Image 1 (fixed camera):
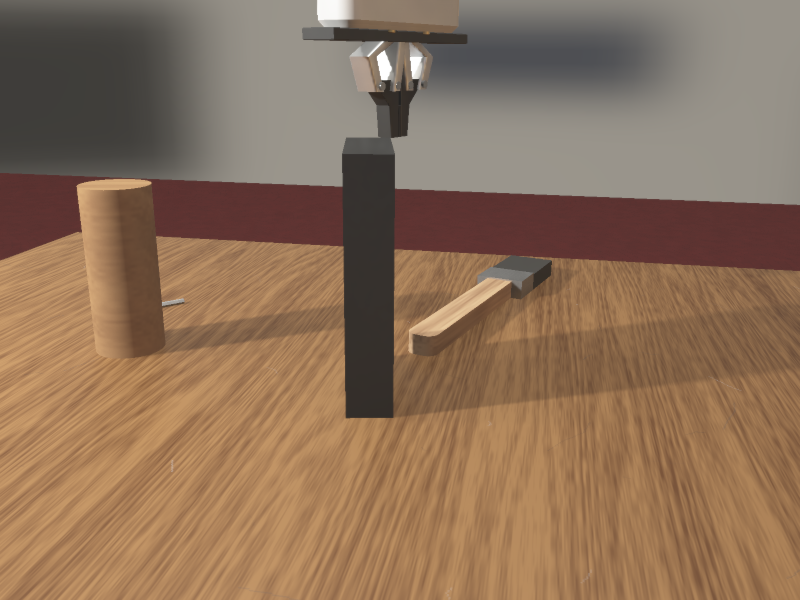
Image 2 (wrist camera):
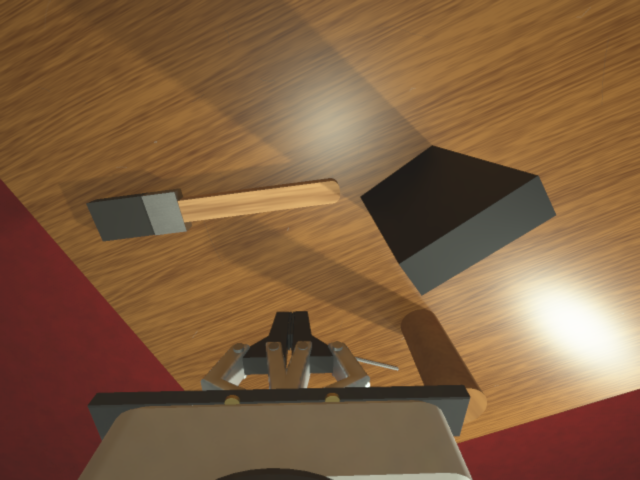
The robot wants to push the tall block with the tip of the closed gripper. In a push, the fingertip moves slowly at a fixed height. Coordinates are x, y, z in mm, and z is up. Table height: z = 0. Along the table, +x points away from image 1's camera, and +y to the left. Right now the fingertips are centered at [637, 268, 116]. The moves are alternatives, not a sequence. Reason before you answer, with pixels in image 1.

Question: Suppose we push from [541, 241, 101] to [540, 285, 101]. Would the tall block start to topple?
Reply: Center of mass: [368, 272]
Path: [448, 190] to [355, 190]
The push is 101 mm up, and the edge of the base is 11 mm past the center of mass.
Tipping takes table friction over about 0.1, and most tables have more.
Answer: Yes.

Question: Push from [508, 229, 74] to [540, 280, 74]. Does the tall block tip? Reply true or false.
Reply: Center of mass: [368, 272]
Path: [478, 264] to [367, 246]
The push is 74 mm up, and the edge of the base is 13 mm past the center of mass.
Tipping takes table friction over about 0.2, and most tables have more.
Answer: true
